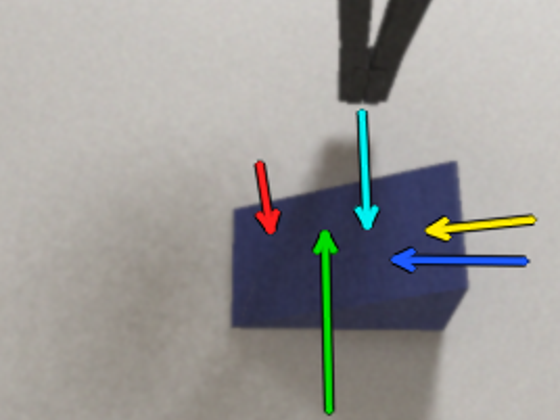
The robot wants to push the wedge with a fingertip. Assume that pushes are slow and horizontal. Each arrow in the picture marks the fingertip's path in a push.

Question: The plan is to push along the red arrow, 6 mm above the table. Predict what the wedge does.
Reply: It slides, and turns counterclockwise by about 15° (seen from above).
